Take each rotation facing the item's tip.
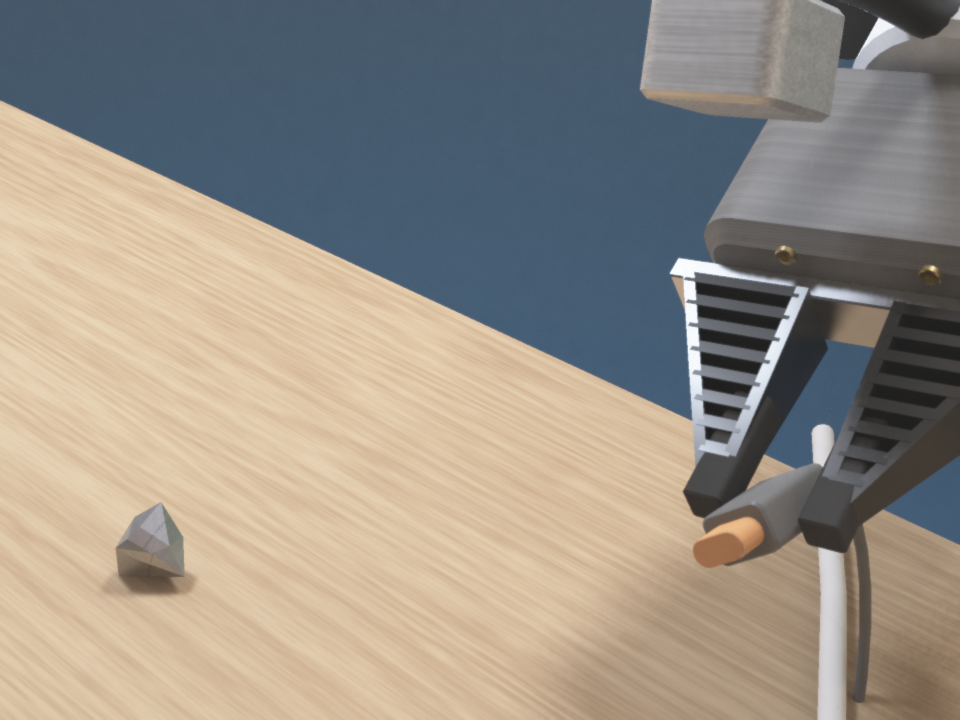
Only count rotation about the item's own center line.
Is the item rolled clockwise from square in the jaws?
no
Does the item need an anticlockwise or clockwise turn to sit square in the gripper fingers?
clockwise
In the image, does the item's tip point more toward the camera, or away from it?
toward
